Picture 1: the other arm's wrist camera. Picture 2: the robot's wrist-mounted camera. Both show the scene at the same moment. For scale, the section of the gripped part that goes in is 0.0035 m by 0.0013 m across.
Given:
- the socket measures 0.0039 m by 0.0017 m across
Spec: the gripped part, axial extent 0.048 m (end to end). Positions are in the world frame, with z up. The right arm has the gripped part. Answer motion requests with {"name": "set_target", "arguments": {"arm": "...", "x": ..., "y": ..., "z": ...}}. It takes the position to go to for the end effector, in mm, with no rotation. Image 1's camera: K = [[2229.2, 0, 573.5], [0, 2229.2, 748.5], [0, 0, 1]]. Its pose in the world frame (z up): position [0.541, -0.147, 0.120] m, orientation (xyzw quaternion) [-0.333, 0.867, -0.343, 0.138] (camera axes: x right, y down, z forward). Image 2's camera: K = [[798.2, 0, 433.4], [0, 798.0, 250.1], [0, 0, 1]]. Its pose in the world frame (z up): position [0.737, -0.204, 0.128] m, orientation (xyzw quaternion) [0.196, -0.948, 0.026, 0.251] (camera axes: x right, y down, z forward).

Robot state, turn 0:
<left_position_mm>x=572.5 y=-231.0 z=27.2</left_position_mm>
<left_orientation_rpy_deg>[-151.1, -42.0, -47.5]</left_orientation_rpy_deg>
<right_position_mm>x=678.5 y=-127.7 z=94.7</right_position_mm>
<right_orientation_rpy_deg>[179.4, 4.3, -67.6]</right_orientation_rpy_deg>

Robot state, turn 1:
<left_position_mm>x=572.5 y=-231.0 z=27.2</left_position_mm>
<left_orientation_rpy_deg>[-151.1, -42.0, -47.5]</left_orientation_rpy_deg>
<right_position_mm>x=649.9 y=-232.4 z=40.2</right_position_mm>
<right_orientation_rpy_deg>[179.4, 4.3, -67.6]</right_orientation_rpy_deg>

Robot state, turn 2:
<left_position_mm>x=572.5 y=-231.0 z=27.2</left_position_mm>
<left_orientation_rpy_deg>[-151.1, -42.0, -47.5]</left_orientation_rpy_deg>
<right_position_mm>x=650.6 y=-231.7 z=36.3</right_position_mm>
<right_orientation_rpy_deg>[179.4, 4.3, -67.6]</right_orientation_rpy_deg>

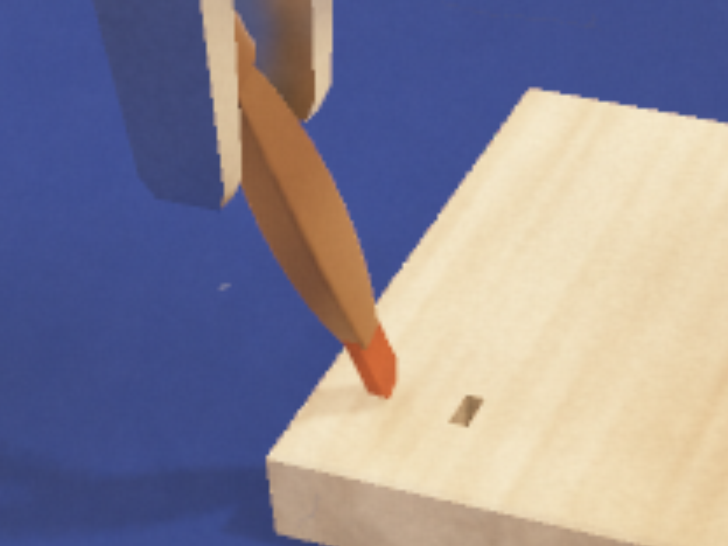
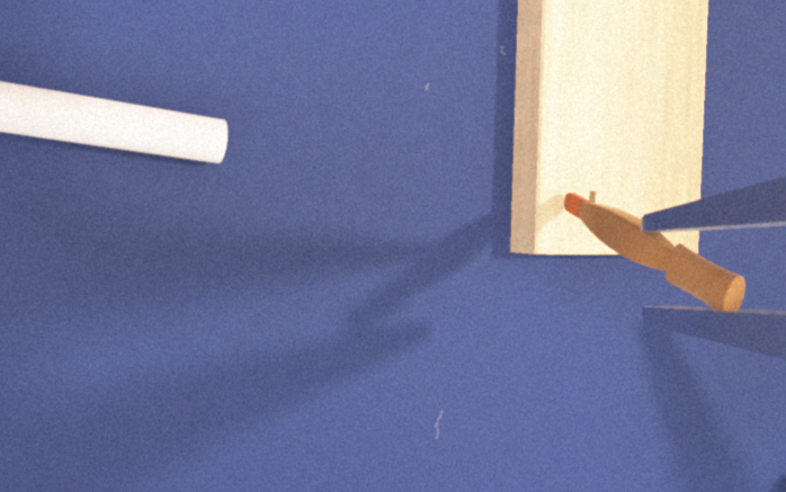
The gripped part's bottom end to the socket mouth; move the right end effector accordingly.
{"name": "set_target", "arguments": {"arm": "right", "x": 644.3, "y": -234.3, "z": 35.8}}
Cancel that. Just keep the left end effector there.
{"name": "set_target", "arguments": {"arm": "left", "x": 572.5, "y": -231.0, "z": 27.2}}
